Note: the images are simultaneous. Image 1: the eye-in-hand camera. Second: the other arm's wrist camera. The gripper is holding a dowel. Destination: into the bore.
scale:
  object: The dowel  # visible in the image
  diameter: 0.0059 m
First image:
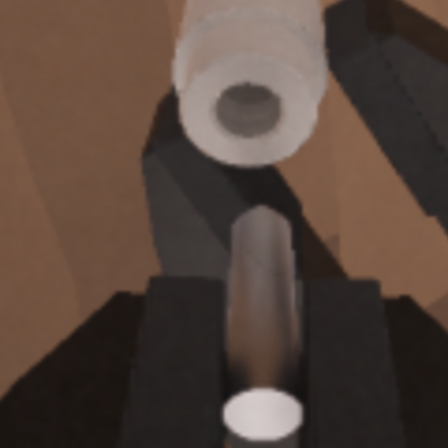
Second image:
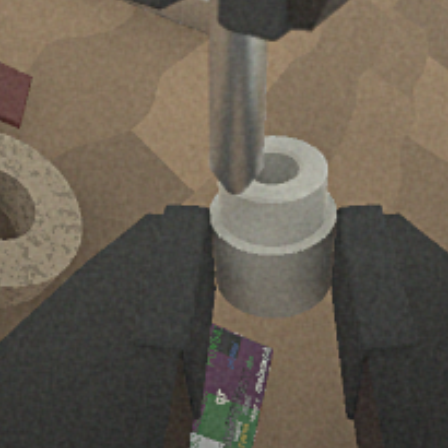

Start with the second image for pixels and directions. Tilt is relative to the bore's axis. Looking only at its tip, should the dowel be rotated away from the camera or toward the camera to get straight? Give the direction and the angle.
Away from the camera, 3°
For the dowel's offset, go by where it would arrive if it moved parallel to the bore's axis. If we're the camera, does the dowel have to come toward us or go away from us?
away from us
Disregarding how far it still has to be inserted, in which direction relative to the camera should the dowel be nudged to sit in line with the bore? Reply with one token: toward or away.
away
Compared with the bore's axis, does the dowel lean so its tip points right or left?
Left
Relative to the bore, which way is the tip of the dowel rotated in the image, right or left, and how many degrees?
Left, 3 degrees
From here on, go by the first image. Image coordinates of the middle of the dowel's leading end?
(261, 214)
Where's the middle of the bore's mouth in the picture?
(248, 113)
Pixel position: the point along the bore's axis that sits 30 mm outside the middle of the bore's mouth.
(239, 297)
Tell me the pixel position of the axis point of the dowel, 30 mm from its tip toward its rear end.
(262, 403)
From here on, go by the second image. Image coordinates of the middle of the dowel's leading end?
(235, 188)
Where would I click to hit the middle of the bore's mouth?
(272, 165)
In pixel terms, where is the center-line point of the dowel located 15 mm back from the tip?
(237, 76)
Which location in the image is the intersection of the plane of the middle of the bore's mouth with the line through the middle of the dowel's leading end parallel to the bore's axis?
(237, 214)
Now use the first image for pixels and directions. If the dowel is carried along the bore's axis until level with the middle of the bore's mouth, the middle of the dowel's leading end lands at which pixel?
(261, 191)
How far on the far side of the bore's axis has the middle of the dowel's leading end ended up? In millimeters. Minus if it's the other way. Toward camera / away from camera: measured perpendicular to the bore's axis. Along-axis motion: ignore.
+10.4
